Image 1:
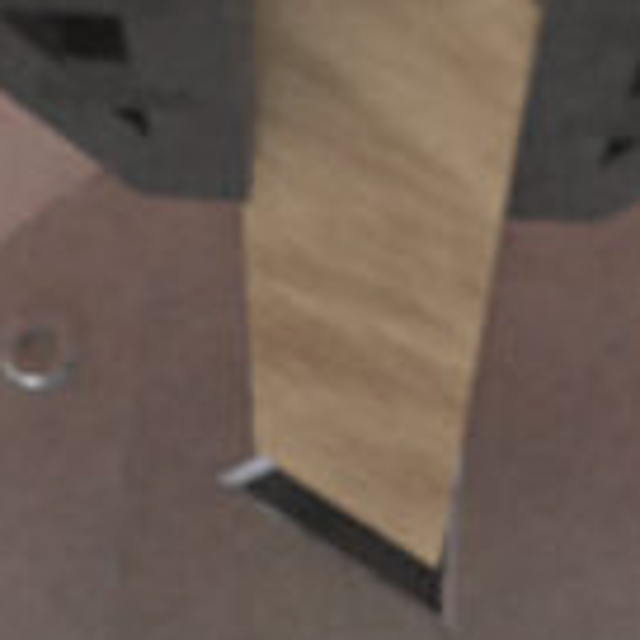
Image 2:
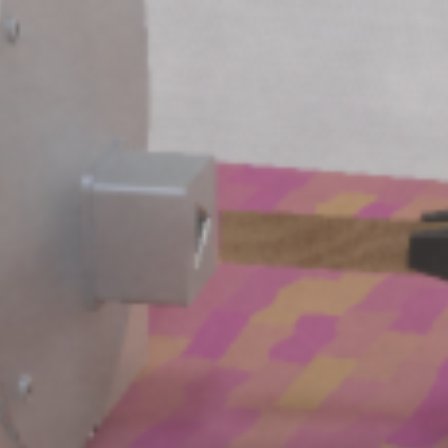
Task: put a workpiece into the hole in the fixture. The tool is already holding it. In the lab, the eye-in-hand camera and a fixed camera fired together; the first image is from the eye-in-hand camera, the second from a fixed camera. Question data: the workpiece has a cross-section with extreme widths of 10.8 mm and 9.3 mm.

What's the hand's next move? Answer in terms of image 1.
It's lined up and straight, so guide it straight in.
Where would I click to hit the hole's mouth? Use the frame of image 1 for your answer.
(377, 488)
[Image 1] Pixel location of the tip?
(380, 461)
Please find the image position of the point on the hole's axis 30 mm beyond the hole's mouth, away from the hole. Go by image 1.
(398, 261)
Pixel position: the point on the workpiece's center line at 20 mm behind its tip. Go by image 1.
(394, 312)
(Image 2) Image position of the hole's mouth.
(201, 230)
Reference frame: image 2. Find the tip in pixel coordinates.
(223, 231)
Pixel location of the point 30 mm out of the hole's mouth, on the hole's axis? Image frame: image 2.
(353, 239)
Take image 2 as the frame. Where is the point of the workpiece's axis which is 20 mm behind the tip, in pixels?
(325, 237)
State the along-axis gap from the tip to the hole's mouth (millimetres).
4 mm
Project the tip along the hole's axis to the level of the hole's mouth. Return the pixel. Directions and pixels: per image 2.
(201, 230)
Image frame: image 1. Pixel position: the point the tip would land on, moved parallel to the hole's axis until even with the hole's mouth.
(377, 488)
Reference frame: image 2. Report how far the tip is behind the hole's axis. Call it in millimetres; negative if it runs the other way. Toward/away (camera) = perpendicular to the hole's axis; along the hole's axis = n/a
0
